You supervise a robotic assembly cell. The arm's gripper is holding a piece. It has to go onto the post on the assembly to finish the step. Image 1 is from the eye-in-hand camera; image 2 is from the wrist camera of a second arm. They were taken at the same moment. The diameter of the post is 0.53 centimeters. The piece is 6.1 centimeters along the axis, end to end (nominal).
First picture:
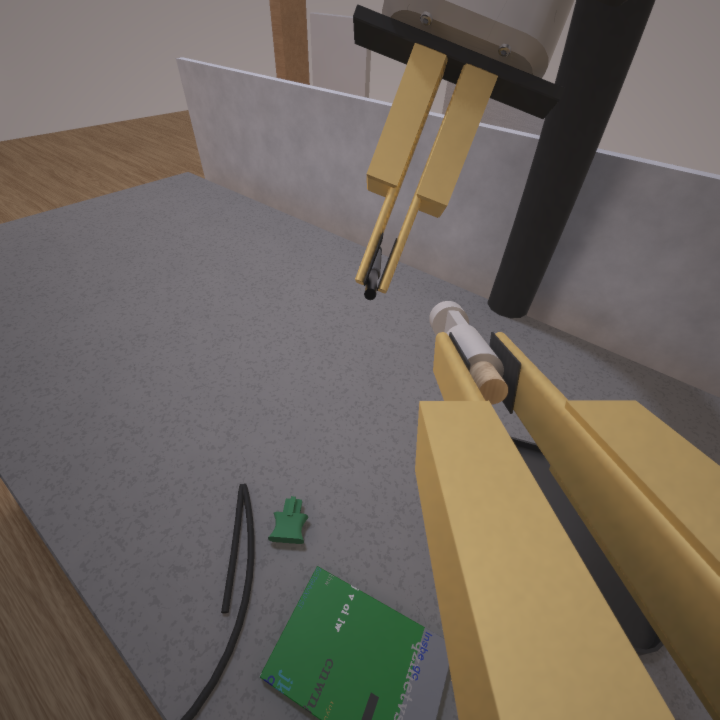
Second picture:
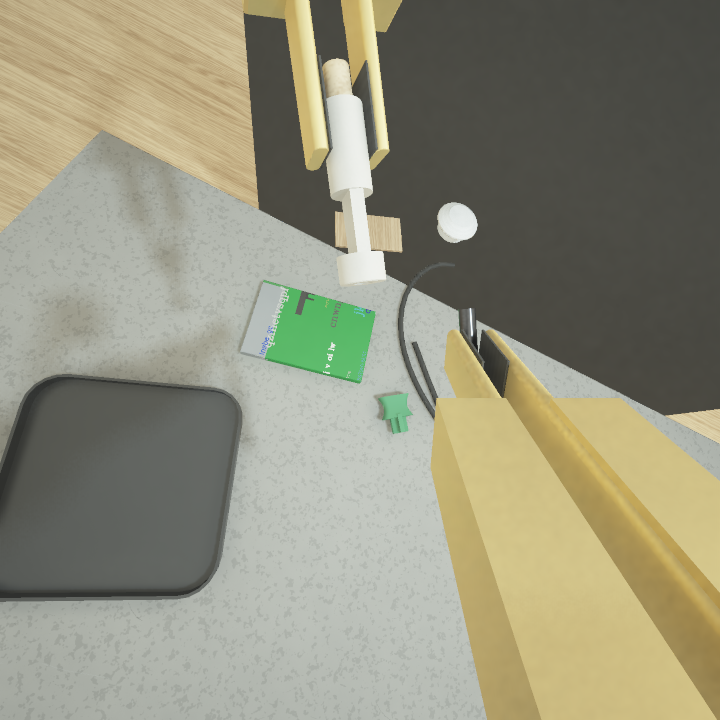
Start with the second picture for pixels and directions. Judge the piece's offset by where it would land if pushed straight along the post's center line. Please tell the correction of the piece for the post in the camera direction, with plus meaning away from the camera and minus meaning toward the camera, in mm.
+8.9 mm

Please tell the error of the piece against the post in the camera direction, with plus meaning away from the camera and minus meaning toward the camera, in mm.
-8.9 mm

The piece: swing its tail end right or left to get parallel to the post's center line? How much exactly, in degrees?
Right, 2°

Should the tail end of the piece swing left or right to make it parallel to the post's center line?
Right

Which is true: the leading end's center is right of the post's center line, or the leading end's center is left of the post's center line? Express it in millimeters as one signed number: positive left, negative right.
31.1

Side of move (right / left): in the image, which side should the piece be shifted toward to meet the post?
Right

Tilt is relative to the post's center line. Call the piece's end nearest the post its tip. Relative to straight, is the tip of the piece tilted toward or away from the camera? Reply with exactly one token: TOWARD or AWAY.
AWAY
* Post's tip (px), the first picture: (370, 294)
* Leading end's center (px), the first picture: (446, 317)
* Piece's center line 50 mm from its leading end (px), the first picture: (481, 372)
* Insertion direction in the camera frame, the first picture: [0.05, -0.41, 0.91]
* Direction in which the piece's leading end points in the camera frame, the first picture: [0.00, -0.40, 0.92]
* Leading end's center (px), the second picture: (363, 283)
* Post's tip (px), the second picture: (466, 308)
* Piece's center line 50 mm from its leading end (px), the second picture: (340, 108)
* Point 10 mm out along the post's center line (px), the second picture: (464, 277)
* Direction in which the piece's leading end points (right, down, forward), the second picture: [0.13, 0.99, 0.11]
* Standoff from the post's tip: 10.3 mm
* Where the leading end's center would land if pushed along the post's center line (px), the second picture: (366, 317)
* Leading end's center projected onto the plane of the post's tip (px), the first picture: (442, 309)

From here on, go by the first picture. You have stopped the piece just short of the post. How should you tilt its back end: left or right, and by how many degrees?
Left, 3°

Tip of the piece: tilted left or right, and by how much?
Left by 3°
